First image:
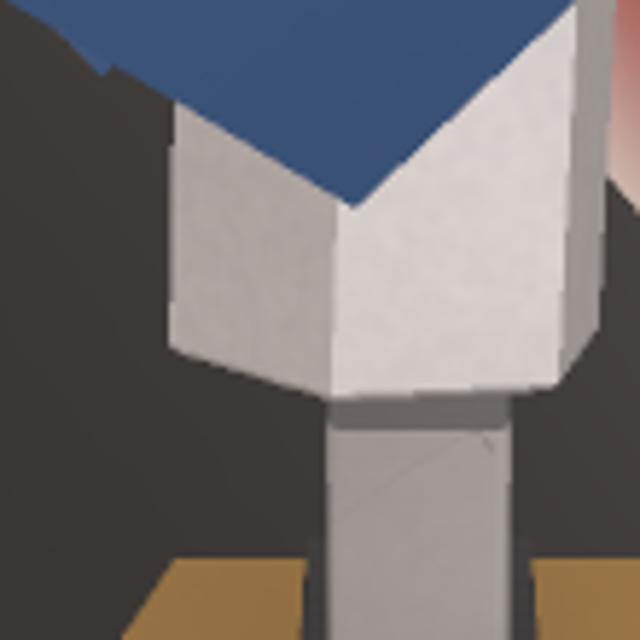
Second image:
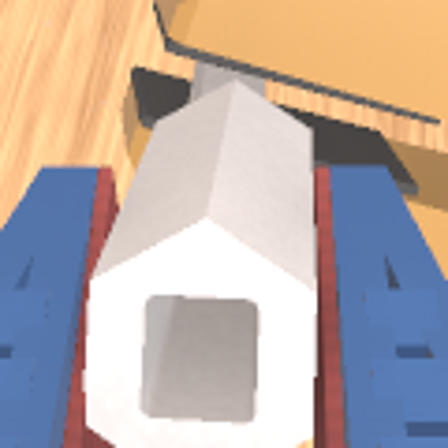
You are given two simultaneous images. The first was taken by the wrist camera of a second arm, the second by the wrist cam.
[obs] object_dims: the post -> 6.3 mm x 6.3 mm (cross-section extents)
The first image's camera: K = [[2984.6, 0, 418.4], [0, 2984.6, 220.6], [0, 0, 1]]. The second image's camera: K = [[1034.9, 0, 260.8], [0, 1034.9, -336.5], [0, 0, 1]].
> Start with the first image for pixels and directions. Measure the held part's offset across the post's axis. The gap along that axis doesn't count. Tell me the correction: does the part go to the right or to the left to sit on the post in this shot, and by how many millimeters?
To the right, 1 millimeter
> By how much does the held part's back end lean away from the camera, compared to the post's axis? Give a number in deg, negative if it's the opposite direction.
3
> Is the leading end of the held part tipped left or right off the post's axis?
left
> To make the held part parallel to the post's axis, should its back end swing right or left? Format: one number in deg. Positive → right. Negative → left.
-2
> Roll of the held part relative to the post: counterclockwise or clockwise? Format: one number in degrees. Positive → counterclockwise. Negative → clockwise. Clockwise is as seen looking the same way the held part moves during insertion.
17
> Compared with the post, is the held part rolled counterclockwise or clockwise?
counterclockwise
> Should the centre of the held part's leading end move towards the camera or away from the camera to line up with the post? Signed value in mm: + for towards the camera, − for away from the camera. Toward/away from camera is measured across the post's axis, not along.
-1
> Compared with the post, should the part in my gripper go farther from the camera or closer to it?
It should go farther from the camera.
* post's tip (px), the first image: (418, 397)
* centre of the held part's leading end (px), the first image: (388, 343)
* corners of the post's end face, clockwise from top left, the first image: (331, 368), (506, 368), (511, 429), (326, 429)
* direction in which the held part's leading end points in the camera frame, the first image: [-0.04, 0.97, 0.23]
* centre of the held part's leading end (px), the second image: (232, 170)
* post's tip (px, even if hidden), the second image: (222, 142)
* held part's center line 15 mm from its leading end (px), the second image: (218, 247)
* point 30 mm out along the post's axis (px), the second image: (207, 342)
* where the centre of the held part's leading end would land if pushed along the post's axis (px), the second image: (232, 159)
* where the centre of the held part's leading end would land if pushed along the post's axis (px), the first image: (388, 410)
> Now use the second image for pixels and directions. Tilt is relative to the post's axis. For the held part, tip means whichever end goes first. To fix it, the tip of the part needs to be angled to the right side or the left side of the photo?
It needs to be angled to the left side.
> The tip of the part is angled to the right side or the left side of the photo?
It is angled to the right side.
